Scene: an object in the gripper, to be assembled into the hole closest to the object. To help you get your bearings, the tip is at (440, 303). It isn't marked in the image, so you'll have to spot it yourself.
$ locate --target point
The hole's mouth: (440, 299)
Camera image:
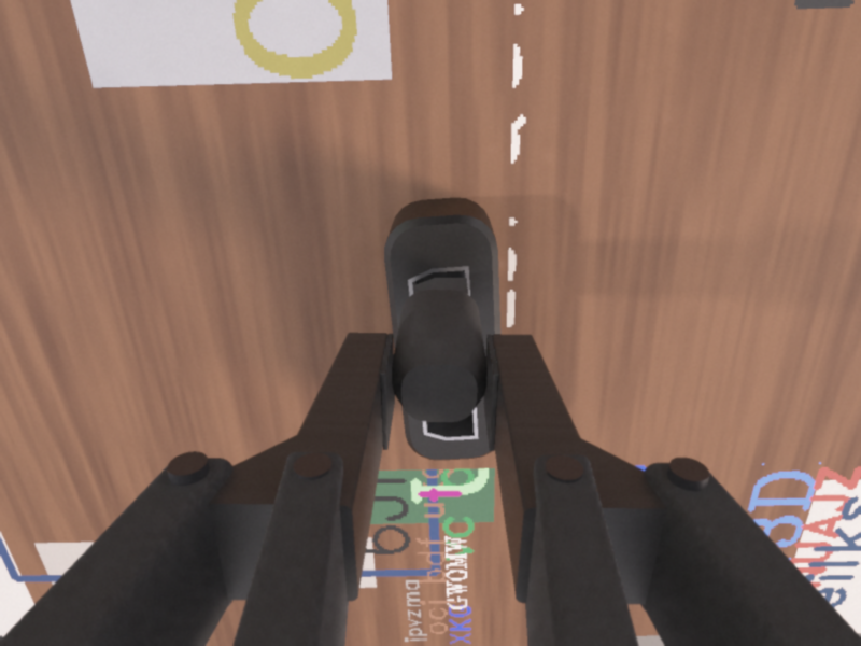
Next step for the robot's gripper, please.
Twist the object 5° counterclockwise, as seen from its back end. Then guide it straight in.

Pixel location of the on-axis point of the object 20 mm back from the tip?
(439, 337)

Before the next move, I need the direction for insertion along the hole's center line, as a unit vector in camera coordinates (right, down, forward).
[0.00, -0.41, 0.91]

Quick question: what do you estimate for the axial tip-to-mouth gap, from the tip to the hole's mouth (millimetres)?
3

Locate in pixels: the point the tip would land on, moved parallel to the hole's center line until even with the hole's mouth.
(440, 299)

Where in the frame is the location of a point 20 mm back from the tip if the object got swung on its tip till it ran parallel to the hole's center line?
(439, 337)
